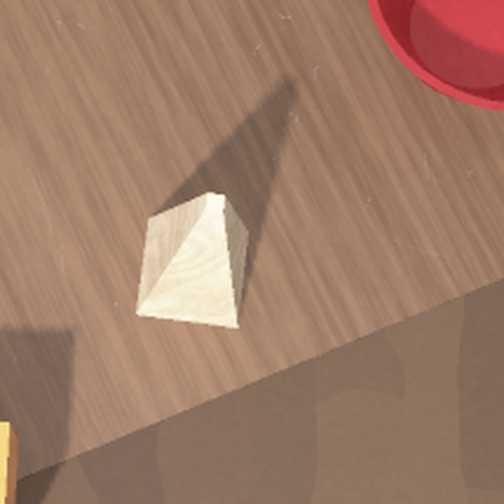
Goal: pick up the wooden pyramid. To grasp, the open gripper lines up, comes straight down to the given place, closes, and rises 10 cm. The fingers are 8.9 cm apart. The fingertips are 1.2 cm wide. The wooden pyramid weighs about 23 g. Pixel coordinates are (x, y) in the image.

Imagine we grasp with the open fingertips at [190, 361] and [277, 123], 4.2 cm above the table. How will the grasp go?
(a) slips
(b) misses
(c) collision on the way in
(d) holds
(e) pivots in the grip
d
